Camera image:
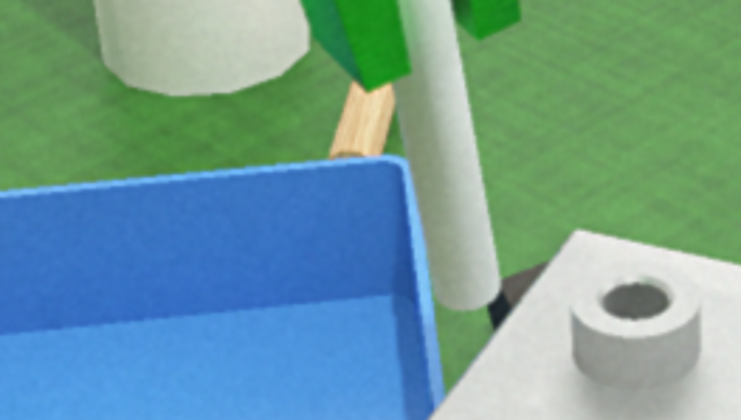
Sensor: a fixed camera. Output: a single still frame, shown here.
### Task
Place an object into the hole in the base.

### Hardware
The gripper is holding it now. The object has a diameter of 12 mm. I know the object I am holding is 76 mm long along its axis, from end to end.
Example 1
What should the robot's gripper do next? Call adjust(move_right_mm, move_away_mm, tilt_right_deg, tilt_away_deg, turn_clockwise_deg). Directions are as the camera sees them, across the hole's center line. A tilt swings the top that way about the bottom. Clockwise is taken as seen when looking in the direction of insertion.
adjust(30.5, 7.2, 5, 9, 0)

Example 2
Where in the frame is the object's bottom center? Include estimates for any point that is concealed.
(468, 292)

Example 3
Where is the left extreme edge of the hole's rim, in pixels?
(601, 298)

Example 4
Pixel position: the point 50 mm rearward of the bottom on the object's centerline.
(427, 80)

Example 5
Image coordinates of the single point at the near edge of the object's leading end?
(468, 310)

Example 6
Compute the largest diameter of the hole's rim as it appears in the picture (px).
67 px

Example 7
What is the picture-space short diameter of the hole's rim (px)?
39 px

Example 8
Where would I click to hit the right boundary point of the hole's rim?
(668, 295)

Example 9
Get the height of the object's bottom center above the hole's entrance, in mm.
8.0 mm

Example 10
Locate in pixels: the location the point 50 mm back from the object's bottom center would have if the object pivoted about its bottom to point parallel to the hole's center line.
(452, 50)

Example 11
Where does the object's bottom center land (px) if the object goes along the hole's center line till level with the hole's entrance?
(470, 327)

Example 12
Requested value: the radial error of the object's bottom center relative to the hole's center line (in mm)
31.4 mm
